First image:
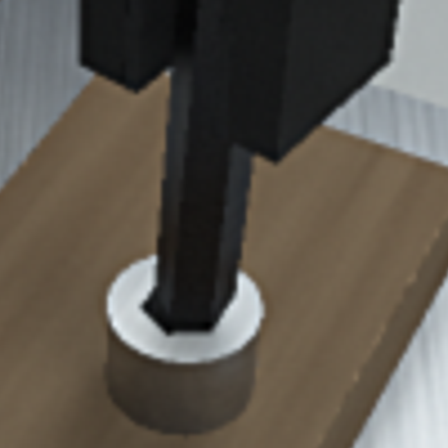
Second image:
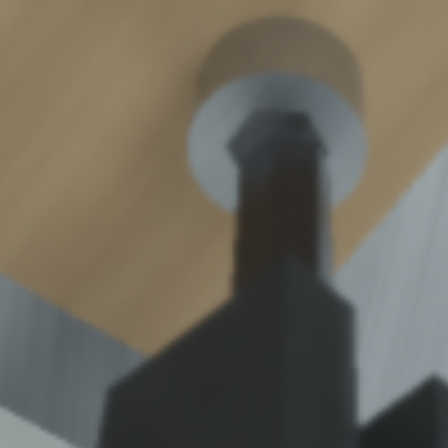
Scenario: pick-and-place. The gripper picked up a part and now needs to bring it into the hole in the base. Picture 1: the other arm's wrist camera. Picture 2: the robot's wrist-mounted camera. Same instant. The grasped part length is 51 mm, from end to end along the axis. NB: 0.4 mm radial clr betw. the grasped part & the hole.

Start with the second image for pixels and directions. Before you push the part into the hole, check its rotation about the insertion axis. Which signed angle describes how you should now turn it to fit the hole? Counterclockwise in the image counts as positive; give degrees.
+11°
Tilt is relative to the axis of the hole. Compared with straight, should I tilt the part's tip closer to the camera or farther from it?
Farther from the camera.
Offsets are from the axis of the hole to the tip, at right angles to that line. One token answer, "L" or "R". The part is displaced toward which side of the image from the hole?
R
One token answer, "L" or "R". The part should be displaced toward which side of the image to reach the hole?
L
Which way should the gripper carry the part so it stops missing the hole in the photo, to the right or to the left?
It should carry it to the left.
